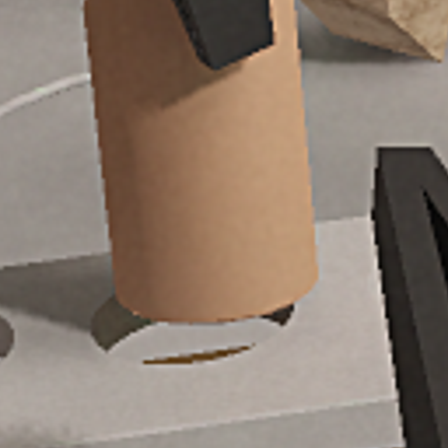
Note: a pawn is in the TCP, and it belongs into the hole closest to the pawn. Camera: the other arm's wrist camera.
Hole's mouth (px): (192, 313)
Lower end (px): (217, 285)
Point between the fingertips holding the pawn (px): (193, 20)
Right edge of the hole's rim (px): (293, 299)
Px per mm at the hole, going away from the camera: 4.0
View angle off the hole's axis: 63°
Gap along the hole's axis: 2.6 mm
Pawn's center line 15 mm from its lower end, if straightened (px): (201, 164)
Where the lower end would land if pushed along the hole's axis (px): (220, 306)
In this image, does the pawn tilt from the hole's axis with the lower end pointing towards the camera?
Yes
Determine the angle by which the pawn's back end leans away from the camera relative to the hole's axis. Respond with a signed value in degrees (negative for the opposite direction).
4
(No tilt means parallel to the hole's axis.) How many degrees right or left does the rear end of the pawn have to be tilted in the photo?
2° left.
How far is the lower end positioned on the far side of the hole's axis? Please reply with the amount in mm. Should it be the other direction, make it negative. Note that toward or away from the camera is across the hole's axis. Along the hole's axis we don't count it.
0.9
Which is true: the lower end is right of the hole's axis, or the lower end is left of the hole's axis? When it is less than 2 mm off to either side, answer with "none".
Right
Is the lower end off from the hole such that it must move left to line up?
Yes
